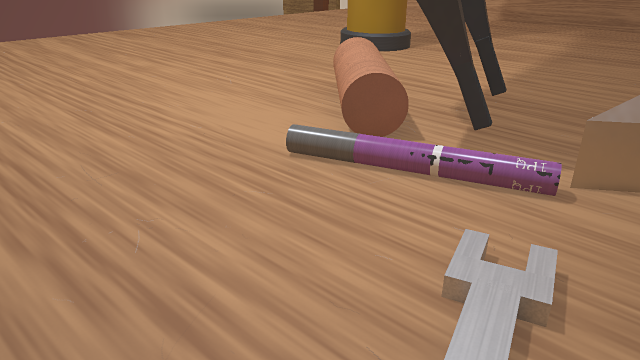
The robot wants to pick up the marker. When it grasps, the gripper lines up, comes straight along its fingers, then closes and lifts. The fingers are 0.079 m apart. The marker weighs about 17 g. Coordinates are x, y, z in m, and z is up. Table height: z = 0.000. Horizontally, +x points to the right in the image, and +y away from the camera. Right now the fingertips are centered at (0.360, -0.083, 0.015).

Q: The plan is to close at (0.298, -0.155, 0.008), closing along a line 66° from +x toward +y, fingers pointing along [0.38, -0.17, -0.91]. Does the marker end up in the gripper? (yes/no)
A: yes
